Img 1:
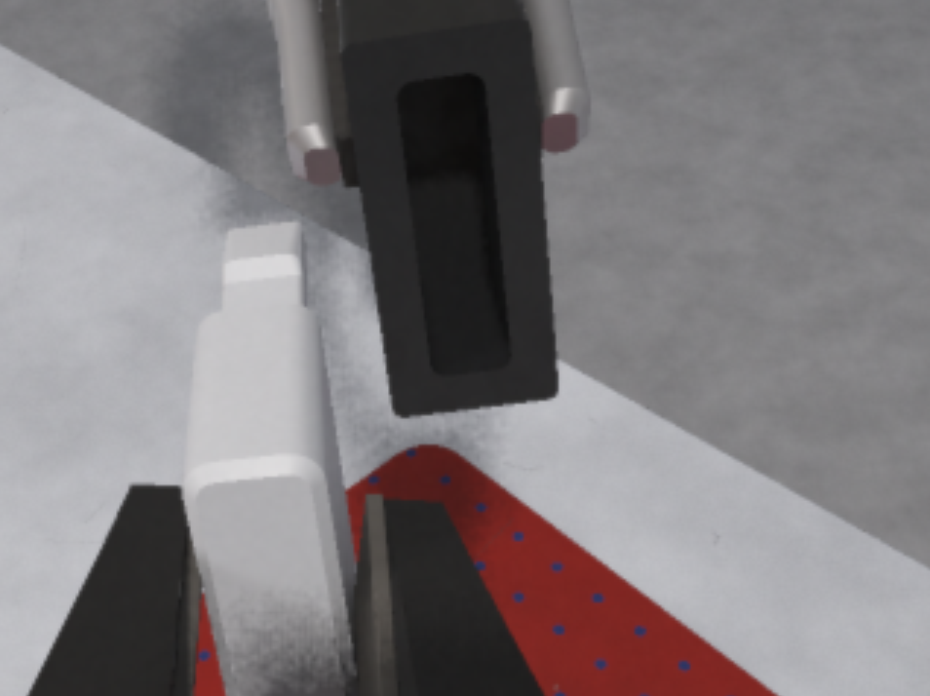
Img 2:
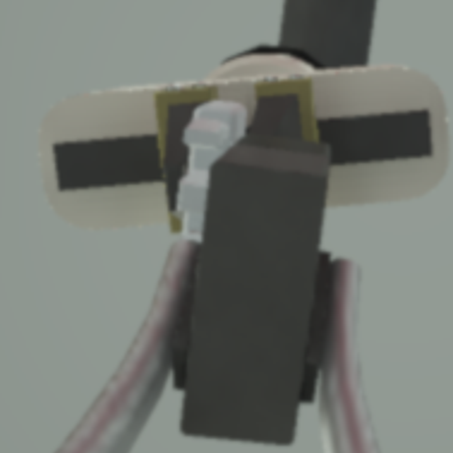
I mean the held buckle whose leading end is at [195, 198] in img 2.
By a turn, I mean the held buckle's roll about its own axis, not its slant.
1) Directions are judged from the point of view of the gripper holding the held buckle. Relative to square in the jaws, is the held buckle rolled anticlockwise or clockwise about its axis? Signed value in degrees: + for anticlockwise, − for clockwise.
12

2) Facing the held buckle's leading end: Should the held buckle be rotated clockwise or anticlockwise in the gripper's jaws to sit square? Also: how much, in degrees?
12 degrees anticlockwise

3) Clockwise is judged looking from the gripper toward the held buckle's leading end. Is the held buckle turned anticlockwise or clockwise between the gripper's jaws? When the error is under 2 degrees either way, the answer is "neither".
anticlockwise

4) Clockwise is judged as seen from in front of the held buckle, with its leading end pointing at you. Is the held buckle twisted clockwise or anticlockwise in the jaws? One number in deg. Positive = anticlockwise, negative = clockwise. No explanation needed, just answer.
-12
